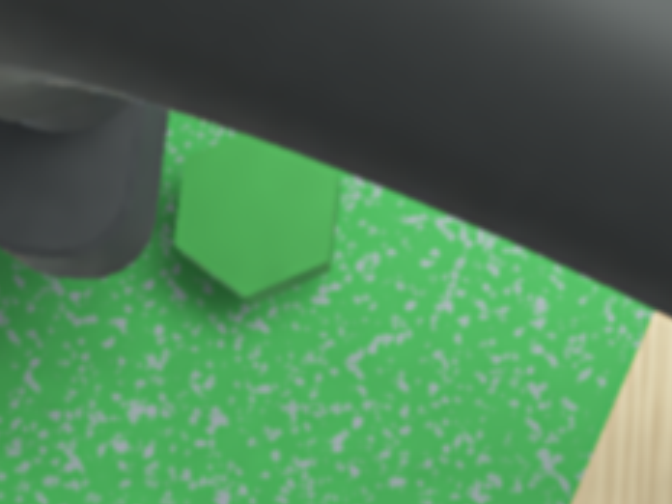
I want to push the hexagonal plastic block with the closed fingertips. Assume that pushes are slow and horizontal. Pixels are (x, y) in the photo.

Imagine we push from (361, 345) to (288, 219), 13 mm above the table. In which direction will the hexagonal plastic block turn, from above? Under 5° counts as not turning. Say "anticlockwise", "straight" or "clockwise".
anticlockwise
